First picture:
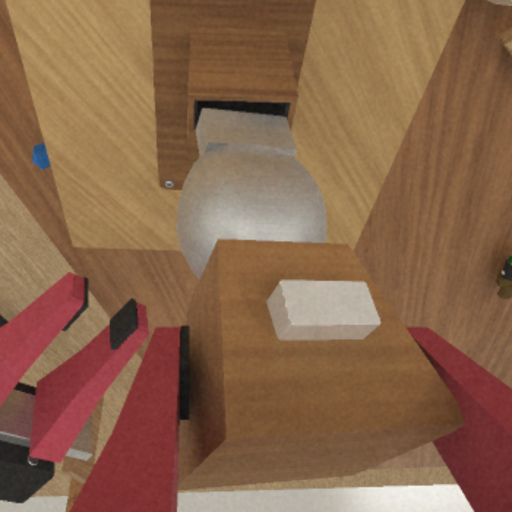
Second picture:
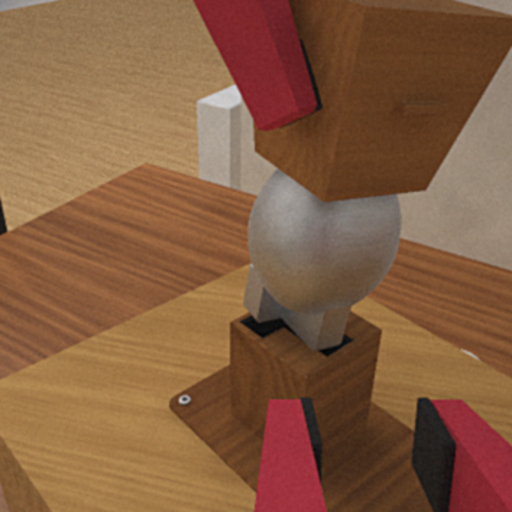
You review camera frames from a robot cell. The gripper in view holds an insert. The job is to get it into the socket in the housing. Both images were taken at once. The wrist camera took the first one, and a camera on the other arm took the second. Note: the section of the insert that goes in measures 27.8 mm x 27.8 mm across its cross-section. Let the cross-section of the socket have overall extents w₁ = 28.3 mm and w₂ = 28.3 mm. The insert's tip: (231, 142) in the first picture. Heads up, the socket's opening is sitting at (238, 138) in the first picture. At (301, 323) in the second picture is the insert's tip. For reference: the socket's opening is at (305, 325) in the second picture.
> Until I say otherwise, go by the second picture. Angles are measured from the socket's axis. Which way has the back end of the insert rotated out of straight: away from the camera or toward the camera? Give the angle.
Away from the camera, 3°
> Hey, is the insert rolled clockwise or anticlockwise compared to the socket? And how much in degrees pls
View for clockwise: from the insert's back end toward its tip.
11 degrees clockwise
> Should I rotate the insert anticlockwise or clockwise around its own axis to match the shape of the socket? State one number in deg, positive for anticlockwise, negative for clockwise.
11
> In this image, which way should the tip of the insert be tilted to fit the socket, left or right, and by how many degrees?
Right, 8 degrees
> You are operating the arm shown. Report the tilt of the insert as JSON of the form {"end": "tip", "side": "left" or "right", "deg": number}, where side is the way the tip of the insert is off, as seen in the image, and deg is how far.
{"end": "tip", "side": "left", "deg": 8}
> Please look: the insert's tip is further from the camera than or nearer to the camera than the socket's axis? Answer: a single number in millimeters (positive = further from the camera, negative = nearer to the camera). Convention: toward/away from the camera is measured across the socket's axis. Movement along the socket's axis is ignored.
-1.7
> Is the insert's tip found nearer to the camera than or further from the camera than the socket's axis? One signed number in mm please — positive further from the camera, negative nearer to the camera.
-1.7
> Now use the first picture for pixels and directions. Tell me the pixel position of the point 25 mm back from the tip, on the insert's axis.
(244, 199)
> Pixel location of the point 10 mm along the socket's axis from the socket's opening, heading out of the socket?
(239, 158)
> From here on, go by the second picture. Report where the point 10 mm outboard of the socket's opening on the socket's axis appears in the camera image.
(307, 299)
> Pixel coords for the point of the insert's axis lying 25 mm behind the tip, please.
(317, 255)
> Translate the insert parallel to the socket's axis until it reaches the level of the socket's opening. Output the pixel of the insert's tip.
(301, 328)
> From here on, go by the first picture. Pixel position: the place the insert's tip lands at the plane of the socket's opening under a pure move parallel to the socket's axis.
(231, 139)
